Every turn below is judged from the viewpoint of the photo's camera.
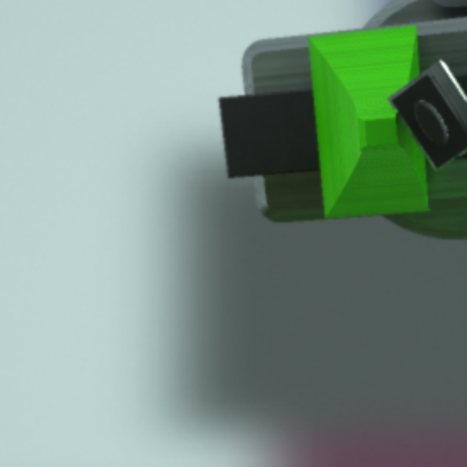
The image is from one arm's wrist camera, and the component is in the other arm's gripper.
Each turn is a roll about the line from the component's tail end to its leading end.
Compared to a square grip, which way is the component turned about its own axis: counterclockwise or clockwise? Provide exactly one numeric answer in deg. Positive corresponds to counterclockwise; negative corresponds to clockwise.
+30.2

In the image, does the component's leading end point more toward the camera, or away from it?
Toward
